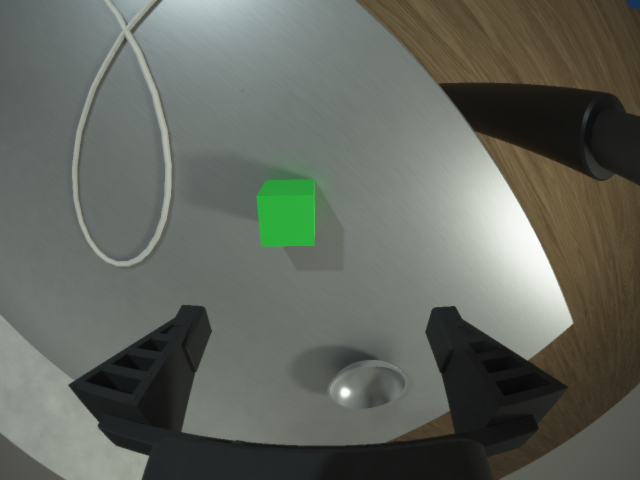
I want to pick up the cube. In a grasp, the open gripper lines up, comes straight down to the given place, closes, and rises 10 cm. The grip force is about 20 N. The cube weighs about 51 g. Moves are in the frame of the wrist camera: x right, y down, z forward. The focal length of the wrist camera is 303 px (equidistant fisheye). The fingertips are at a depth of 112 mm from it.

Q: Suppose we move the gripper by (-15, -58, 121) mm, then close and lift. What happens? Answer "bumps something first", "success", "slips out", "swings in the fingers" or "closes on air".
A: success
